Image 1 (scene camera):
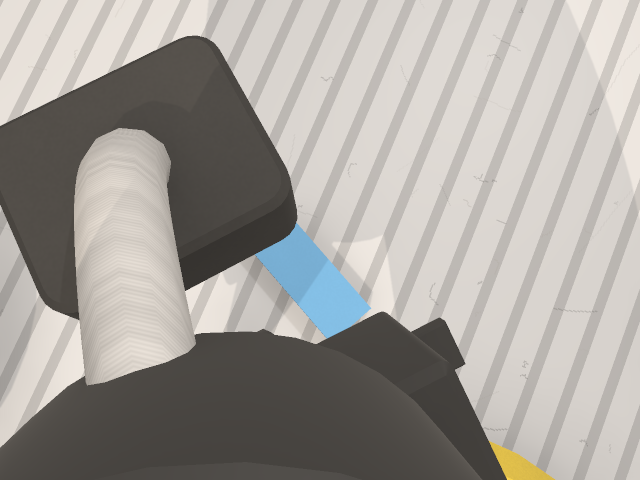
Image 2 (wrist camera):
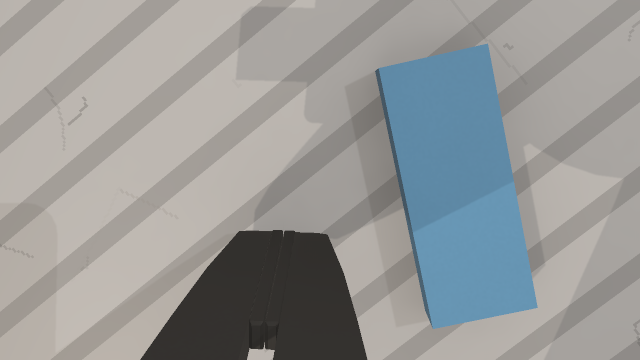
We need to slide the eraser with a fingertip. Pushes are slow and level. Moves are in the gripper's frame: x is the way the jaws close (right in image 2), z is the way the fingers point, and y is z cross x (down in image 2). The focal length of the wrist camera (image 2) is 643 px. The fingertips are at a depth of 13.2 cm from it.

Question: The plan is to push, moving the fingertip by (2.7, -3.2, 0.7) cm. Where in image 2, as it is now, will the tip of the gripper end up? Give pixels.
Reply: (422, 81)

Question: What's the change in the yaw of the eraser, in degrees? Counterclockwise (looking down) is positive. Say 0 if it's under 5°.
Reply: -31
